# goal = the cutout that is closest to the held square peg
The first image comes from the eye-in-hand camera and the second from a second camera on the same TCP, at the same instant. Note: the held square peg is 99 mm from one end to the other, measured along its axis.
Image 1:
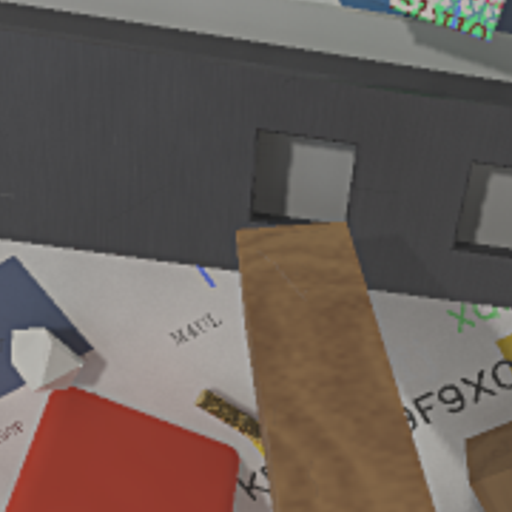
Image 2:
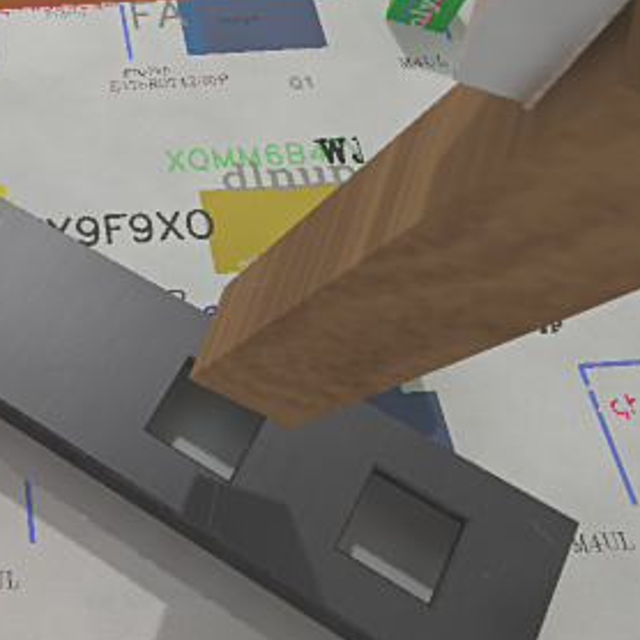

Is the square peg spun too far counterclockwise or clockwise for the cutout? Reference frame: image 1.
Counterclockwise
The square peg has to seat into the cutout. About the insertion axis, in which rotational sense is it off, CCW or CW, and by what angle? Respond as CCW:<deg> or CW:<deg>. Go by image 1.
CCW:9
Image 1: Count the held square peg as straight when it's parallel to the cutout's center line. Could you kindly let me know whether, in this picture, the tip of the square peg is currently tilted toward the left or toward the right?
The tip is tilted toward the left.
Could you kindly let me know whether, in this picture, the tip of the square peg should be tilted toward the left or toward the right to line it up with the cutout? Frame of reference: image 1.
The tip should be tilted toward the right.
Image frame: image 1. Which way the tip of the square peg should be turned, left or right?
It should be turned to the right.
